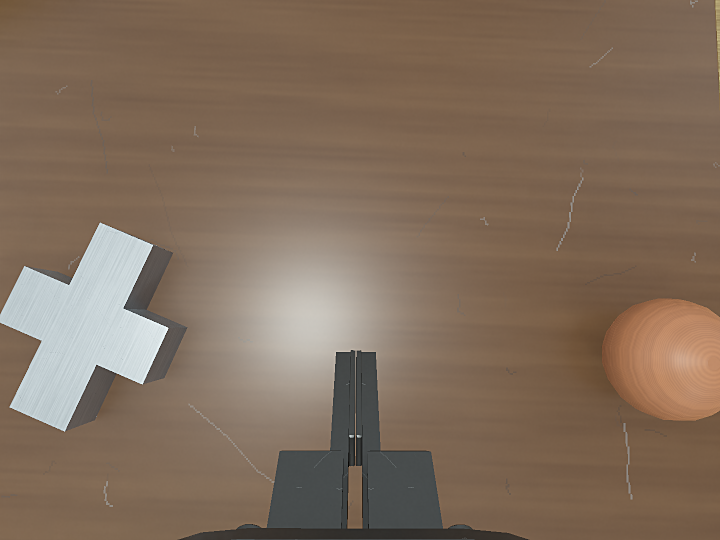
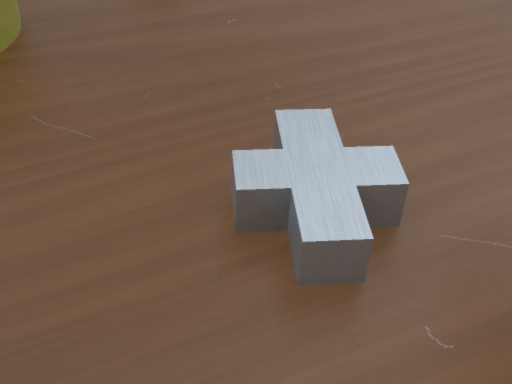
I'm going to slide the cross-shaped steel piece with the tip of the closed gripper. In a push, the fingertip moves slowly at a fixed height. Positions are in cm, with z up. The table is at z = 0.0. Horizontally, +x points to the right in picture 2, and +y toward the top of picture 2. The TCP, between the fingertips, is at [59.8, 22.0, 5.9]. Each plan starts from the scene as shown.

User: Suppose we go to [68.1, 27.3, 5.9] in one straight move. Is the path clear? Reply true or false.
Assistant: true

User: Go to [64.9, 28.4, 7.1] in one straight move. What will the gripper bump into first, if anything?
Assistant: Nothing

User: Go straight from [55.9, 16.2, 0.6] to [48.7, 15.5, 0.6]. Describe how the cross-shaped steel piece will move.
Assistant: It slides, and turns clockwise by about 40° (seen from above).

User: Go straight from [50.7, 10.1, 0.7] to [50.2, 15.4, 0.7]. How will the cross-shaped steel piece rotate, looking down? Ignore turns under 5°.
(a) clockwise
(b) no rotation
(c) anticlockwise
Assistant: b

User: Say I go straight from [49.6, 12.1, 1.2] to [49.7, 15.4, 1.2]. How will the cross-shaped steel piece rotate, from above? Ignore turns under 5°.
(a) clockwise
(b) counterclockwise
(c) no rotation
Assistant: c
